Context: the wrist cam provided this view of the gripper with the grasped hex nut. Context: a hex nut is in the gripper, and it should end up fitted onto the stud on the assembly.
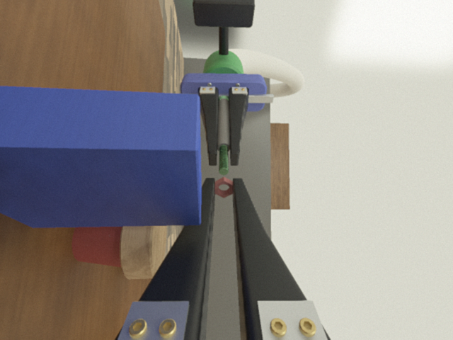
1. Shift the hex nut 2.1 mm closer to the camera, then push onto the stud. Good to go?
No. Swing the hex nut's tail end 18 degrees farther from the camera, pivoting on its leading end. Then make that move, and push it straight on.

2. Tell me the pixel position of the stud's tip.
(223, 171)

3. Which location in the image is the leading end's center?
(223, 185)

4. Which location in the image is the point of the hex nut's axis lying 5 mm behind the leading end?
(223, 188)

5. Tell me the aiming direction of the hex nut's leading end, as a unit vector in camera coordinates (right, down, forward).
[-0.01, -0.42, 0.91]

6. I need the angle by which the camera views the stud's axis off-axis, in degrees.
43

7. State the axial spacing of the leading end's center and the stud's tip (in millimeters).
12.9

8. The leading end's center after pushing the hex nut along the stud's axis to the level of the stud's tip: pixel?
(223, 173)

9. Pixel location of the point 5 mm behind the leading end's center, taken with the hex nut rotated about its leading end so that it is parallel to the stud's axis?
(223, 190)
